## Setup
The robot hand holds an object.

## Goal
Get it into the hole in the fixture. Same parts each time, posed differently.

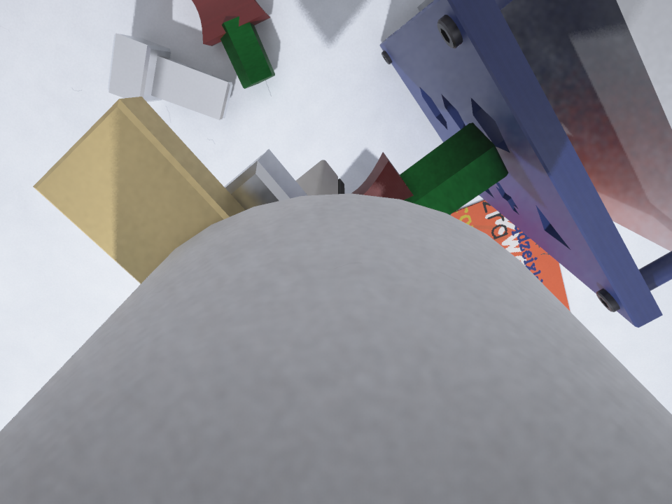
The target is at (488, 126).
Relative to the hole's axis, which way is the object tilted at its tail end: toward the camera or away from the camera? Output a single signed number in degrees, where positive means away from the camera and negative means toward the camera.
0.0

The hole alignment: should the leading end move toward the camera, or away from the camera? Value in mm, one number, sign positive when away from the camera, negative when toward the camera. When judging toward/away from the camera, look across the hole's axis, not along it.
-1.8

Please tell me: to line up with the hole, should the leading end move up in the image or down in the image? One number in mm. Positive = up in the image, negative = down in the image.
4.1

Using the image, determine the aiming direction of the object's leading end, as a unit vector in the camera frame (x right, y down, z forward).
[0.79, -0.56, -0.25]

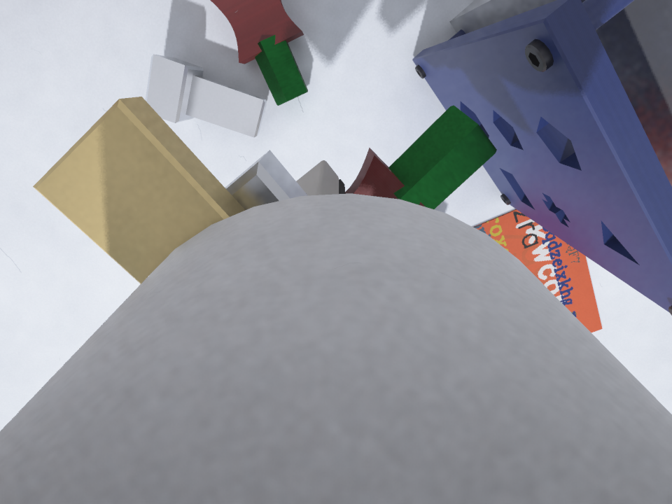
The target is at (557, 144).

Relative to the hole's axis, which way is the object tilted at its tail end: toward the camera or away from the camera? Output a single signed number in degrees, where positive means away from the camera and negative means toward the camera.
2.2

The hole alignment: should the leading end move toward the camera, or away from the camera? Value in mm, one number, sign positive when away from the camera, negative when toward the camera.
1.7

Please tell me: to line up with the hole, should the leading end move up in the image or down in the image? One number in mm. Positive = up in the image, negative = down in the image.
-14.2

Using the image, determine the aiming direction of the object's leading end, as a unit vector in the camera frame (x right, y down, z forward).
[0.70, -0.67, -0.27]

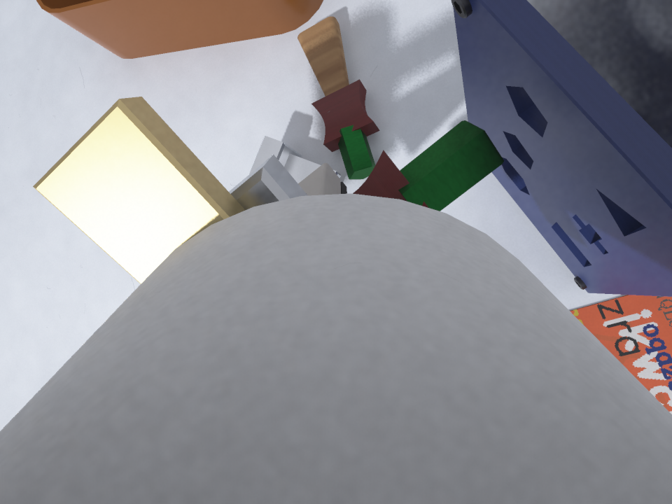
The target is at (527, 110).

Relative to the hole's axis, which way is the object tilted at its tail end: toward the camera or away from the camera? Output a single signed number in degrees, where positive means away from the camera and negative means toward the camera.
-4.8

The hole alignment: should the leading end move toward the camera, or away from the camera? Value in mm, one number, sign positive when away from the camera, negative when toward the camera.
-1.6

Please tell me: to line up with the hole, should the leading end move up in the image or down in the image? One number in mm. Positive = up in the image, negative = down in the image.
0.5

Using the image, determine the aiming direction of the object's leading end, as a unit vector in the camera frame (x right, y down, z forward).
[0.78, -0.61, -0.17]

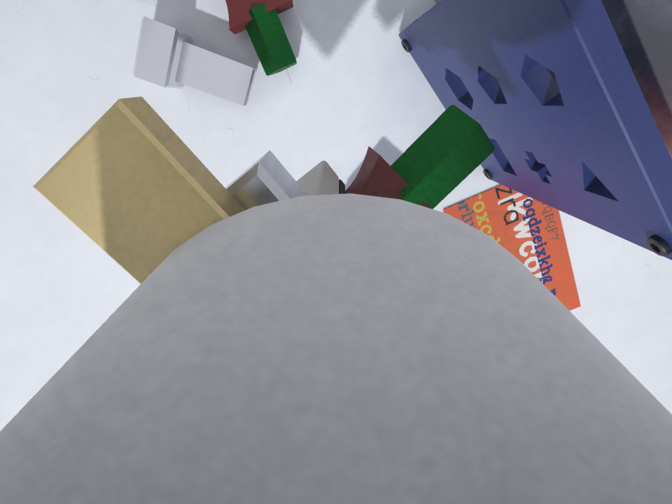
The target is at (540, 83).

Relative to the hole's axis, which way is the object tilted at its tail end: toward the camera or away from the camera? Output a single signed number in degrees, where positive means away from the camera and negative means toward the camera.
1.7

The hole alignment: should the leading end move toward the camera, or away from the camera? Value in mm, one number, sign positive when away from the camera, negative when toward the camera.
4.0

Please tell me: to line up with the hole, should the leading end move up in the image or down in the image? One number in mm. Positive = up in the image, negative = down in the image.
-1.6

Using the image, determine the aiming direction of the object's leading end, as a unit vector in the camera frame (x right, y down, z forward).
[0.70, -0.69, -0.21]
